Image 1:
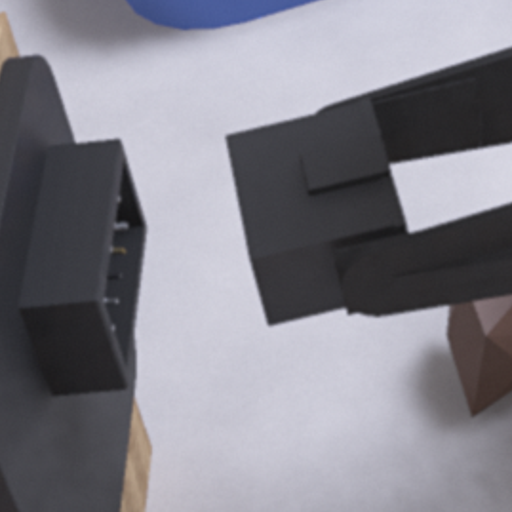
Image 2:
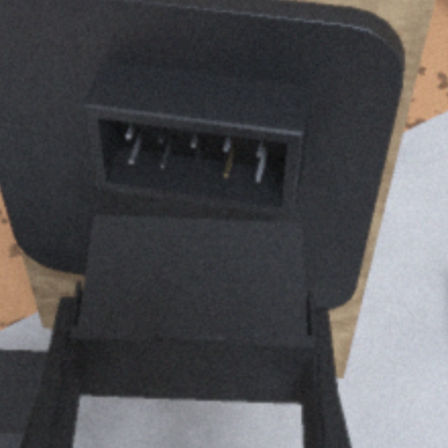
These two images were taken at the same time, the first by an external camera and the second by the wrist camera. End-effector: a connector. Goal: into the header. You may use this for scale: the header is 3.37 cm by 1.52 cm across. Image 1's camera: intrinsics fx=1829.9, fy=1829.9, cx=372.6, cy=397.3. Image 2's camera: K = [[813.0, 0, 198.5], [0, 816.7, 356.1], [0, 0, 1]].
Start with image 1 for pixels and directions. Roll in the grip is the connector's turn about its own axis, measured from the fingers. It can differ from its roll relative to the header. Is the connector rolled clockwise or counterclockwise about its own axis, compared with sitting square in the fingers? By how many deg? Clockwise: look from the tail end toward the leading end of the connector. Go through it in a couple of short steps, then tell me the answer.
Across its leading end, its midline runs from (236, 194) to (254, 262)
Square in the fingers, that would run from (236, 194) to (254, 262)
So it's rolled about 0°
Answer: 0°

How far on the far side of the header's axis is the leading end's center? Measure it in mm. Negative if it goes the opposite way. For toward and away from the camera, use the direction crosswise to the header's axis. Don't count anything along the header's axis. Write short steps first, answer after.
Image 1: leading end at (245, 229), header at (125, 261)
Image 2: leading end at (197, 249), header at (191, 164)
Let g be the gap along the axis, d the offset away from image 1's camera, and s the offset downward in image 1
s ≈ -3.3 mm
In image 1 it looks 19.9 mm out along the axis: 0.98 g + 0.22 d = 19.9
In image 2 it looks 5.1 mm across the axis (right is positive): 0.89 d - 0.46 s = 5.1
Solving: g = 19.4 mm, d = 4.0 mm
Answer: 4.0

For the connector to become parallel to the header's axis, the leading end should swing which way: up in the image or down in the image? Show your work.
Leading end at (245, 229)
20 mm back along its center line: (364, 200)
If it were straight, that would be at (367, 216)
The difference has a component of 16.6 px up in the image
At about 6.19 px/mm, that's 16.6 / 6.19 = 2.7 mm
Its tail end leans asin(2.7 / 20) = 8° that way, so its leading end points down in the image
Answer: Up

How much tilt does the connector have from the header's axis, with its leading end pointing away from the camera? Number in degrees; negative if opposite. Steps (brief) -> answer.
If it were straight, the connector would be seen about 81° from end-on
It's seen about 88° from end-on
Its tail end leans 88 - 81 = 7° farther from the camera, so its leading end points closer to the camera
Answer: -7

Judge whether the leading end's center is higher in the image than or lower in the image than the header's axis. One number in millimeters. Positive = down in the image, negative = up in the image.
-3.3

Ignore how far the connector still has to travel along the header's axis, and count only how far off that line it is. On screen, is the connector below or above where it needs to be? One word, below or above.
above
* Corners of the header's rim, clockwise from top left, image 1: (123, 158), (144, 226), (126, 368), (103, 300)
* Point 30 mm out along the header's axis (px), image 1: (308, 243)
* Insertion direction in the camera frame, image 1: [-0.99, 0.09, 0.10]
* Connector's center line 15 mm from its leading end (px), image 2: (193, 319)
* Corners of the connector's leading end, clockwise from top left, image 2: (94, 213), (301, 221), (291, 281), (101, 274)
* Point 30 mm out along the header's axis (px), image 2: (151, 291)
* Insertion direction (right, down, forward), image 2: [0.21, -0.81, 0.55]
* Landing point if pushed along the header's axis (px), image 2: (220, 169)
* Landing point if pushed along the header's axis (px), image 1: (128, 240)
